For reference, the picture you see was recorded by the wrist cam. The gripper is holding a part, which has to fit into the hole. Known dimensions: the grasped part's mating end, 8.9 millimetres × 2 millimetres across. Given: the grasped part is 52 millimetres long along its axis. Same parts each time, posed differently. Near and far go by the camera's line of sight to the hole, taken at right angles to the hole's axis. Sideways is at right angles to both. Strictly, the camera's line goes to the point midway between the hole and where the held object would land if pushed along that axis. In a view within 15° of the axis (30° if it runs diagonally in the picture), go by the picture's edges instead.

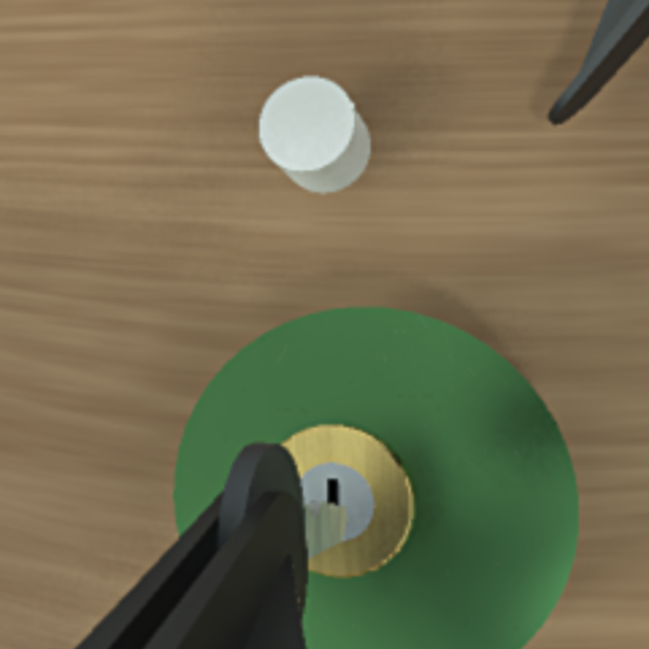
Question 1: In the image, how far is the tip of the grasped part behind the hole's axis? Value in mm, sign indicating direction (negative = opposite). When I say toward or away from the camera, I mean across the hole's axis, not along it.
-3

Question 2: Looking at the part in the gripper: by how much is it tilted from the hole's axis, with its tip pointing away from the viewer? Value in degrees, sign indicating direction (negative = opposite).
1

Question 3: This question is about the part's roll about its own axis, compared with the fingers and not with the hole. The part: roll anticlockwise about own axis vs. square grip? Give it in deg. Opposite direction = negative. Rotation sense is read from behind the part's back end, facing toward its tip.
0

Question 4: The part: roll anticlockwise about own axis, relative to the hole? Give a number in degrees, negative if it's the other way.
-2
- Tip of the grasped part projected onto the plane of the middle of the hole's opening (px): (355, 506)

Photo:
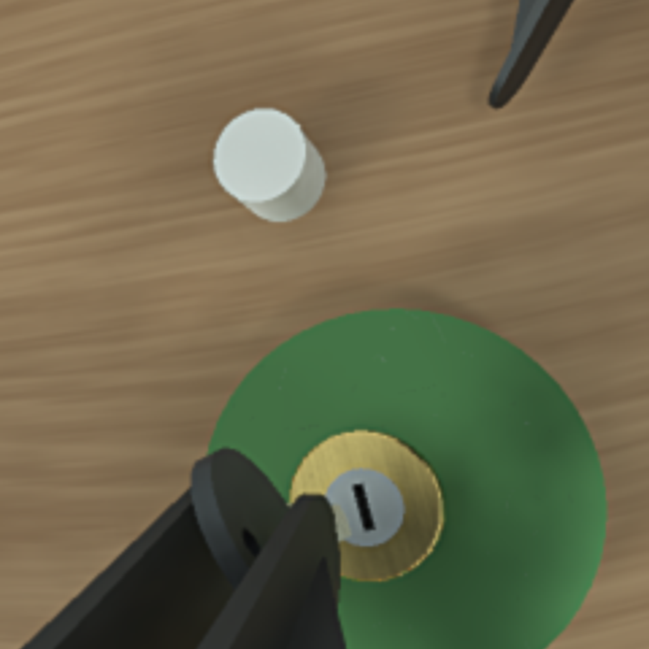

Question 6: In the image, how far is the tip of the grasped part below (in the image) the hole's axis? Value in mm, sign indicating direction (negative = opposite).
0

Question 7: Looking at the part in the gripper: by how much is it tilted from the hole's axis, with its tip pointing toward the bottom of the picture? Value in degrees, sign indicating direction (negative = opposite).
0

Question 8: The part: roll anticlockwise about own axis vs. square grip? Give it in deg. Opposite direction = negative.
30

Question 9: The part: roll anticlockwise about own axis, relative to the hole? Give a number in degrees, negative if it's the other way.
16
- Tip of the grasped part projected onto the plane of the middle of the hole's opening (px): (355, 506)

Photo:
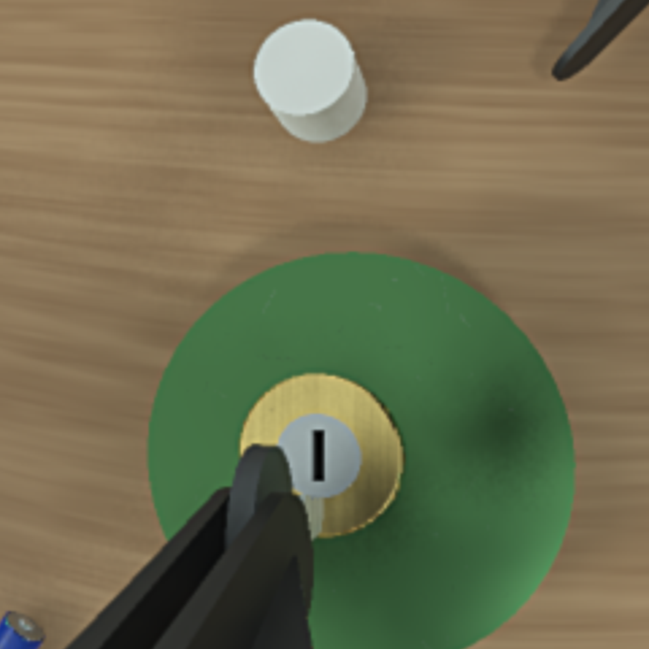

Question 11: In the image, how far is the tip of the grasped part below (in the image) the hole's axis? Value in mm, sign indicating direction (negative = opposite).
8

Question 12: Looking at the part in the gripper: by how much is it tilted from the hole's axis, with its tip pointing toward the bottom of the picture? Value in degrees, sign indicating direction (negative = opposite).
-1

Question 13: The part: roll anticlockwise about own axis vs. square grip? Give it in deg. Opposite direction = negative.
0

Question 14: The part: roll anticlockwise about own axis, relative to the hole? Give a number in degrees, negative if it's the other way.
0
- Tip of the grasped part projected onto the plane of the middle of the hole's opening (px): (319, 502)

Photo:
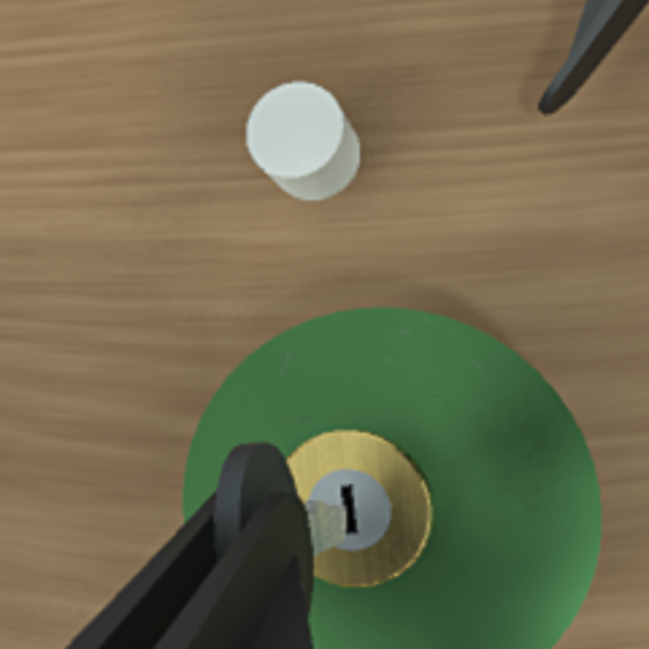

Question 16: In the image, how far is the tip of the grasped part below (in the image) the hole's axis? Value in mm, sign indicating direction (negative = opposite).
0

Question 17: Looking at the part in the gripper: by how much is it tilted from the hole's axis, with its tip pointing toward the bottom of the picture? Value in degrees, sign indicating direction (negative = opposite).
0

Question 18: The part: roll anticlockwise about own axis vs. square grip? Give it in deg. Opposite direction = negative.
6

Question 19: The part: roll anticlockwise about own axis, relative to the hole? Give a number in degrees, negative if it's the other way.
0
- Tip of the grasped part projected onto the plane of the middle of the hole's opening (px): (349, 509)

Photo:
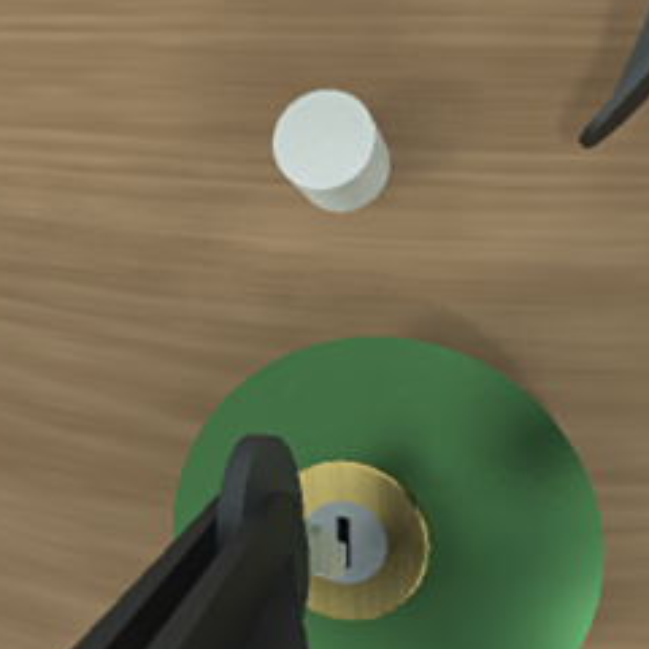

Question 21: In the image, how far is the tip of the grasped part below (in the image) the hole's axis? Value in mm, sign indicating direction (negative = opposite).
1

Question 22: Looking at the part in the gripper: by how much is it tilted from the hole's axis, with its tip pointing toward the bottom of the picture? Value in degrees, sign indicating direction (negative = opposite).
12

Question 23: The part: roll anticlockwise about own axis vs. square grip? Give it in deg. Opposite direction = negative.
2

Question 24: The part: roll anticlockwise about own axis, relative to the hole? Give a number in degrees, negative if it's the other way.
2
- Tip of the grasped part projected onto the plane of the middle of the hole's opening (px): (345, 550)

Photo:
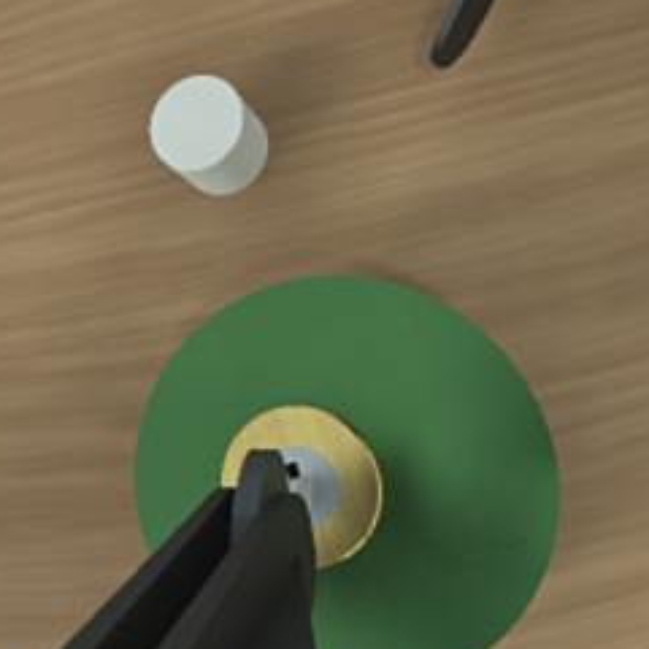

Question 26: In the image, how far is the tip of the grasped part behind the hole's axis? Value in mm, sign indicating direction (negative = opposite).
-2

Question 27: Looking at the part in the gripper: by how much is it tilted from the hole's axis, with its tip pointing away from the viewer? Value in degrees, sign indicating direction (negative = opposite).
6

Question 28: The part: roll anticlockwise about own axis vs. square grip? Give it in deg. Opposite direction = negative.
-1

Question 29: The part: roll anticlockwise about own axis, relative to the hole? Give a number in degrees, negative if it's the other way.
-16
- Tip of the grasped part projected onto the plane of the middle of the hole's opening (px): (307, 482)

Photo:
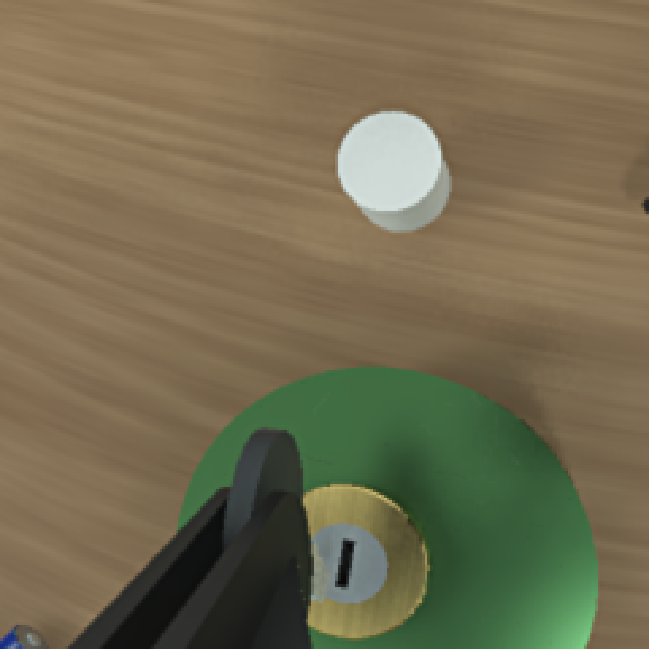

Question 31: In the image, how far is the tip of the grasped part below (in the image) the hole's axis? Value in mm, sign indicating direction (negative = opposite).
1

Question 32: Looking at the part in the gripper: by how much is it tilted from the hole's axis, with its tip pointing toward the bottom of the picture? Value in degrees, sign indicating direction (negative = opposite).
20

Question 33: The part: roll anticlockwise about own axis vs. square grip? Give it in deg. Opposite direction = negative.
-3

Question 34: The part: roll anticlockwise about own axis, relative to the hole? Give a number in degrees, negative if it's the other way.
7
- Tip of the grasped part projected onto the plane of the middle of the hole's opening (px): (335, 570)

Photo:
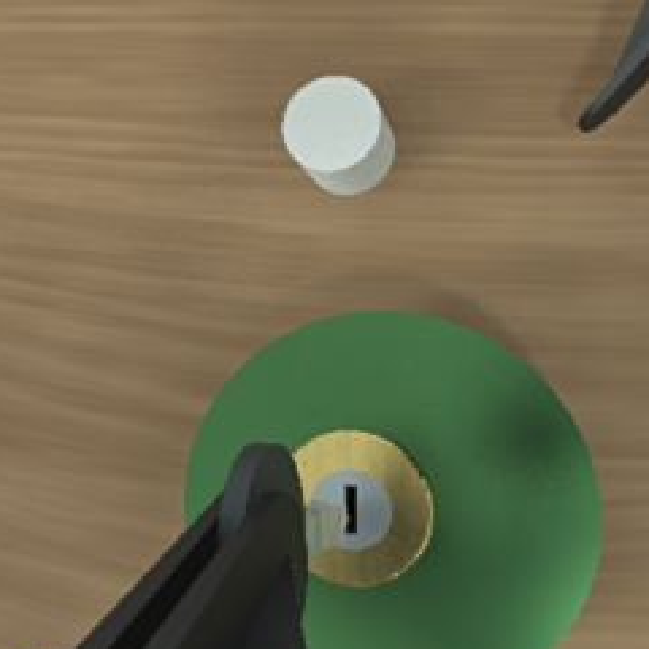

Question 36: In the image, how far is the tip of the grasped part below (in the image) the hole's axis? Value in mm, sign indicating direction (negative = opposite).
0

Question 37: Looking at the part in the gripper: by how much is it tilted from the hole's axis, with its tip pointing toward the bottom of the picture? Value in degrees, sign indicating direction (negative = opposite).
0

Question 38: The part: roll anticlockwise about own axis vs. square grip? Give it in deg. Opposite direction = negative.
0

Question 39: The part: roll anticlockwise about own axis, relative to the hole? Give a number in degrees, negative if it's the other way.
0
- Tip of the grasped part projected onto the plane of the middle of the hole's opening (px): (350, 509)
